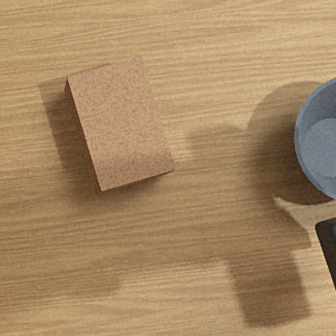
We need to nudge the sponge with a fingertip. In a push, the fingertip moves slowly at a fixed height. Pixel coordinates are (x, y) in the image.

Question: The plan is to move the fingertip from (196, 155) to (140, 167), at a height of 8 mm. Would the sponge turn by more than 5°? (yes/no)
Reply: yes

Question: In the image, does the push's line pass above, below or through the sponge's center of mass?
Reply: Below it

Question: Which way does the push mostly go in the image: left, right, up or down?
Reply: left
